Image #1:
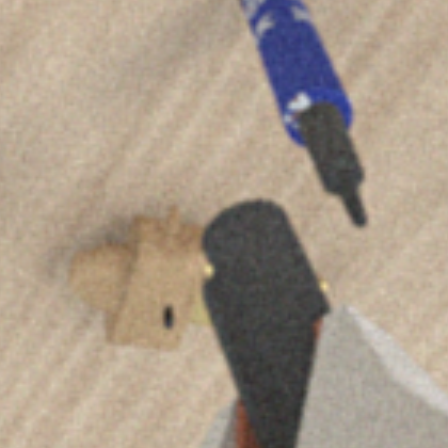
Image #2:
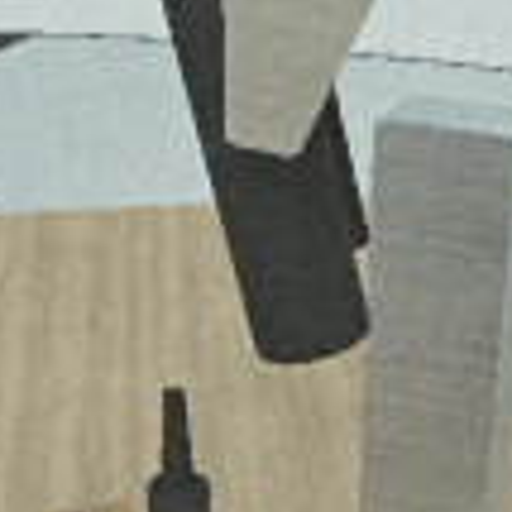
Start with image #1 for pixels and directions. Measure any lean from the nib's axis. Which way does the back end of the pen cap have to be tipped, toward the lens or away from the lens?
Toward the lens
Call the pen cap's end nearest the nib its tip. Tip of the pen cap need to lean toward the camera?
No
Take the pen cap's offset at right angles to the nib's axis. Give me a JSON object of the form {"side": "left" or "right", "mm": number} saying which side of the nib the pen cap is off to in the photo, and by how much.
{"side": "left", "mm": 15.7}
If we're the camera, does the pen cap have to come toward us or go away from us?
away from us
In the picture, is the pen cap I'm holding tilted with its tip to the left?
Yes
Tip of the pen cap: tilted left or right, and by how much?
Left by 6°
